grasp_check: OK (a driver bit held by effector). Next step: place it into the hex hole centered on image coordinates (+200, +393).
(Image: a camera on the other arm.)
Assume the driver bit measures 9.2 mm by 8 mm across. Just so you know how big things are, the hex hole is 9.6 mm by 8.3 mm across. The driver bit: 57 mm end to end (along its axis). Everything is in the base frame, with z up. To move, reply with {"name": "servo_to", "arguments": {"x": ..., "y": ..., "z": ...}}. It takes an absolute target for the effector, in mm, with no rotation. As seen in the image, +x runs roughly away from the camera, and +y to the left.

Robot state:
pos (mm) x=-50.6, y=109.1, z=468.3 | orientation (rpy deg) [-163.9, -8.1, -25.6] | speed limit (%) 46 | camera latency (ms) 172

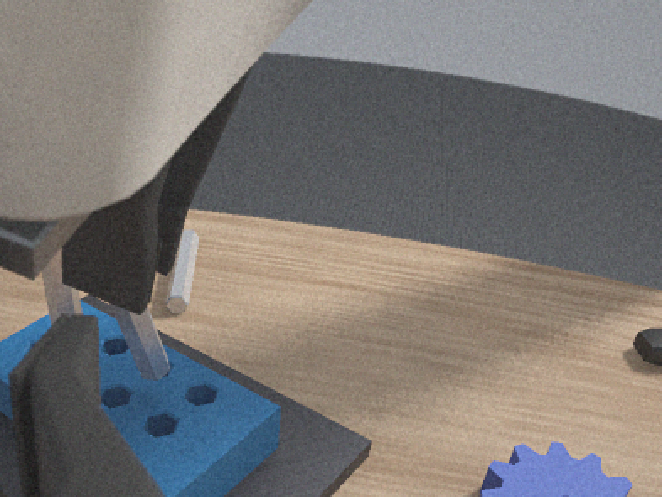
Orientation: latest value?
[-163.9, -8.1, -25.6]
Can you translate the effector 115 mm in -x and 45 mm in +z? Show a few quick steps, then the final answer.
Now at x=-50.6, y=109.1, z=468.3
Move by x=-115.0, y=0.0, z=45.0
x: -50.6 - 115.0 = -165.6
y: 109.1 + 0.0 = 109.1
z: 468.3 + 45.0 = 513.3
Final answer: {"name": "servo_to", "arguments": {"x": -165.6, "y": 109.1, "z": 513.3}}
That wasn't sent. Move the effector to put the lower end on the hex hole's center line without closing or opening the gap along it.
{"name": "servo_to", "arguments": {"x": -53.6, "y": 97.2, "z": 468.3}}
